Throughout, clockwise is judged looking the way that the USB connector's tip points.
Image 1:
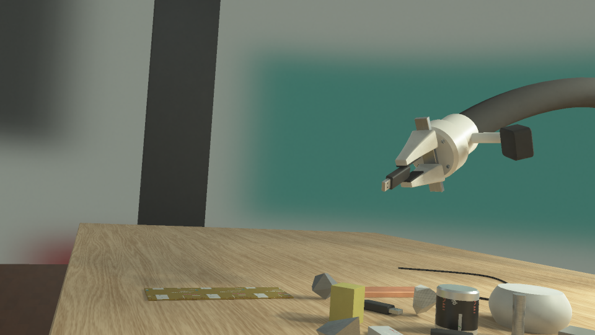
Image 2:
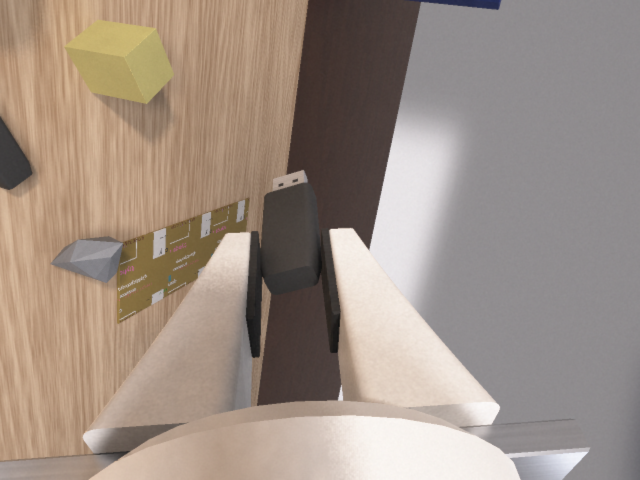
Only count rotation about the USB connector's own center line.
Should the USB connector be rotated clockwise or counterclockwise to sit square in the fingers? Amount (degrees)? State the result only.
clockwise, 18°

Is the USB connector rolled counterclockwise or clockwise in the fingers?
counterclockwise
